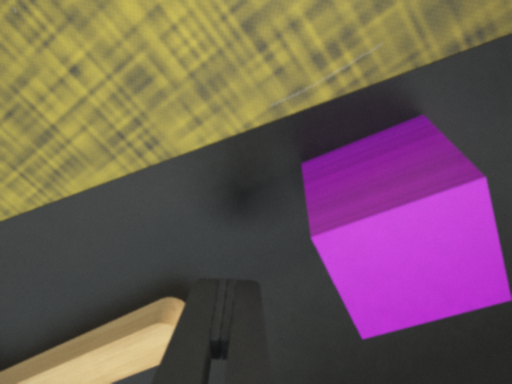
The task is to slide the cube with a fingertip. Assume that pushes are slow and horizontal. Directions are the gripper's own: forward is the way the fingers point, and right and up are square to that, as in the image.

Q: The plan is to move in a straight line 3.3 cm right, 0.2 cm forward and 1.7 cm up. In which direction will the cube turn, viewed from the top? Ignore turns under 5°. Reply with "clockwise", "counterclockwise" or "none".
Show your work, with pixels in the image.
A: The push goes from (228, 288) to (353, 245).
In the image, it goes mostly right.
The center of mass is at (393, 223). Projected to the push's height, it's at (397, 231).
The push's line passes through the center of mass.
Pushing right, through the center of mass, slides it with almost no turn.
Answer: none

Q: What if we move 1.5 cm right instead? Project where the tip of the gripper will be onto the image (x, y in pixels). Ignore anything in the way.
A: (282, 290)
